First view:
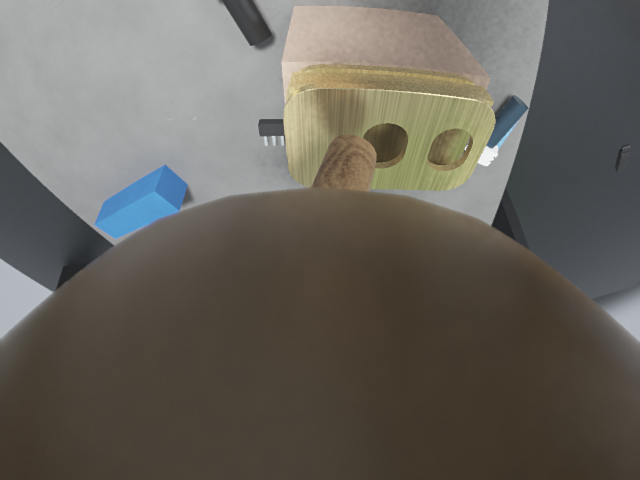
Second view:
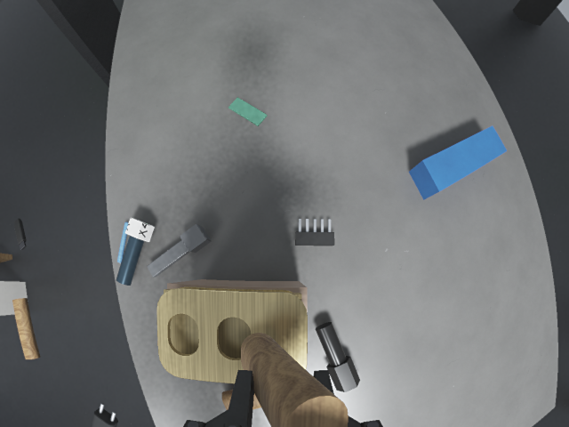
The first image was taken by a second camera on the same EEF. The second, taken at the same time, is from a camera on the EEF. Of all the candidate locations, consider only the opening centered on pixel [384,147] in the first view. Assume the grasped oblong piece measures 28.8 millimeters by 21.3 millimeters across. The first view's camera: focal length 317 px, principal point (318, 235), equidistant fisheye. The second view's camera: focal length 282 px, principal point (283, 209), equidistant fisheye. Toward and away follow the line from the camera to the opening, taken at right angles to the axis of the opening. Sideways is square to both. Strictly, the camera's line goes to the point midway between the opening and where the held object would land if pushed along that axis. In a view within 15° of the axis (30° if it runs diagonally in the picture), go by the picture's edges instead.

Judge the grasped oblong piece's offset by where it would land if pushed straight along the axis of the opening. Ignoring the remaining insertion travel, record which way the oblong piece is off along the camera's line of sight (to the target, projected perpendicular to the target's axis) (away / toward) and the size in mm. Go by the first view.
Toward, 9.3 mm
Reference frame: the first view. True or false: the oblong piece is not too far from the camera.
True
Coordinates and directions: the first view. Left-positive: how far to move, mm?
-15.9 mm
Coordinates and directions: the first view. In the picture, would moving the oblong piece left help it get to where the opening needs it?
No
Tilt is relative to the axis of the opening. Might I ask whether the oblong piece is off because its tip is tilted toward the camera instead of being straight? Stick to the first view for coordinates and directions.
No
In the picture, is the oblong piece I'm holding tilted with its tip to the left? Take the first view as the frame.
No
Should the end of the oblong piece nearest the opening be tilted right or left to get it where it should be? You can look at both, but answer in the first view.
left
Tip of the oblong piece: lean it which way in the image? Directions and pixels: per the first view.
Left
